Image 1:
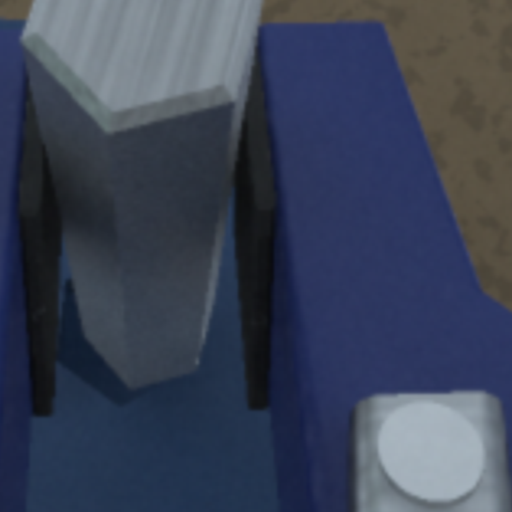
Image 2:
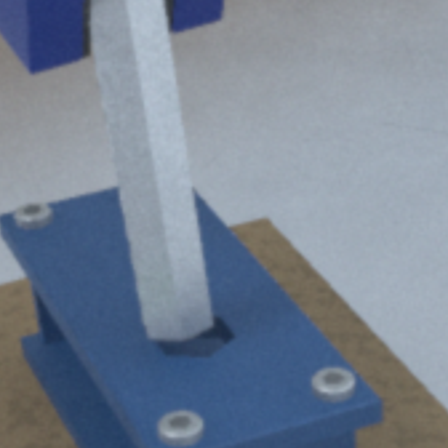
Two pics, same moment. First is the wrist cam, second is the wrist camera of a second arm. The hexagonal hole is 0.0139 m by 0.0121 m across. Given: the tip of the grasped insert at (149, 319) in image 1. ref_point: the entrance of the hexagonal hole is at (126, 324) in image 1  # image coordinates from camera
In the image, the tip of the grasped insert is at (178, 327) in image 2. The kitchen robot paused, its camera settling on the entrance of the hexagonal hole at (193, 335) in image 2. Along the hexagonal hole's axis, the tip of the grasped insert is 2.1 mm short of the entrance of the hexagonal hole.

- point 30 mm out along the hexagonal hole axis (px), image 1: (109, 207)
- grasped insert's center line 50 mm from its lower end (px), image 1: (147, 169)
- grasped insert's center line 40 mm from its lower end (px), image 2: (134, 65)
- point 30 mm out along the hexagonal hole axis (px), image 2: (176, 153)
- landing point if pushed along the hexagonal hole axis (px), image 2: (179, 339)
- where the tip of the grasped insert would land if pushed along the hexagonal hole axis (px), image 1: (150, 326)

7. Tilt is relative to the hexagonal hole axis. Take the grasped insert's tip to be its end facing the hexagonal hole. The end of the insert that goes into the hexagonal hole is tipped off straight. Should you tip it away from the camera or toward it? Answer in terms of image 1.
toward

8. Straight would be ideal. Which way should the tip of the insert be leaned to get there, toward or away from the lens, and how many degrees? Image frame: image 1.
Toward the lens, 6°

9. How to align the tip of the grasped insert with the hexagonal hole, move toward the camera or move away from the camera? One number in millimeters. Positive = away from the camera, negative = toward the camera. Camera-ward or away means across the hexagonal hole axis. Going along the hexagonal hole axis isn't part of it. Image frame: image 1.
+0.6

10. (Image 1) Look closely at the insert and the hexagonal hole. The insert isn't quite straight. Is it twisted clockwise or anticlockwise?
clockwise

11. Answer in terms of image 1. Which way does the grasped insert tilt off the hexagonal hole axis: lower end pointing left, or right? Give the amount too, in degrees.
left, 1°
